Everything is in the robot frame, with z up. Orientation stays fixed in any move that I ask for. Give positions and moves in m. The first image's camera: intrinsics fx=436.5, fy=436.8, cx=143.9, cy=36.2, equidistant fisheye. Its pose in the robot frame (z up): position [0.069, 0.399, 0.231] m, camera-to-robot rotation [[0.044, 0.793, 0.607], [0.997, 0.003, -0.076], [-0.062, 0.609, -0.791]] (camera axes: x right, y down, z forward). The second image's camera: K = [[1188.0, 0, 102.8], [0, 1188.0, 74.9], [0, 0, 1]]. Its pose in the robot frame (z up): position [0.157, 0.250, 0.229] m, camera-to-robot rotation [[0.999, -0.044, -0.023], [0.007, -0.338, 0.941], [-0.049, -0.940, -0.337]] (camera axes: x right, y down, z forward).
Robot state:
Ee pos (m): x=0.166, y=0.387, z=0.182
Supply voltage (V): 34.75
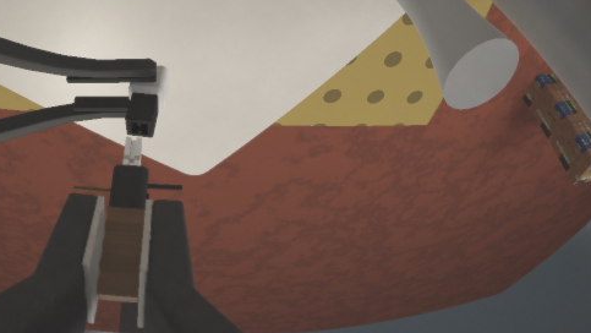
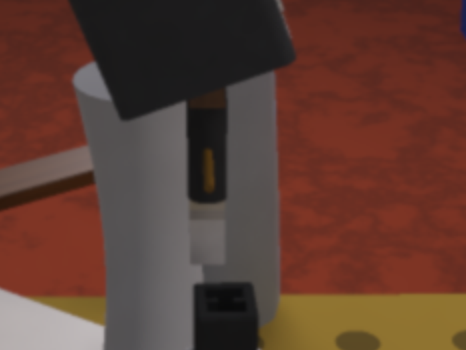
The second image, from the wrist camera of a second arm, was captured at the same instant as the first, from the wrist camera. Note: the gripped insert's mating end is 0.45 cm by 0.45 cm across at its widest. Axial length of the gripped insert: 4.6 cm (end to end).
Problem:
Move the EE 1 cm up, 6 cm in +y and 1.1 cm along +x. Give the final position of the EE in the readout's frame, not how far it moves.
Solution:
x=0.177, y=0.447, z=0.192
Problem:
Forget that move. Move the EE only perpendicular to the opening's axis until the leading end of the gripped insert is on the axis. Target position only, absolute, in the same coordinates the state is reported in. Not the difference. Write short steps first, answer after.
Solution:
Now at x=0.166, y=0.387, z=0.182
Move by x=0.002, y=0.000, z=0.000
x: 0.166 + 0.002 = 0.168
y: 0.387 + 0.000 = 0.387
z: 0.182 + 0.000 = 0.182
Answer: x=0.168, y=0.387, z=0.182
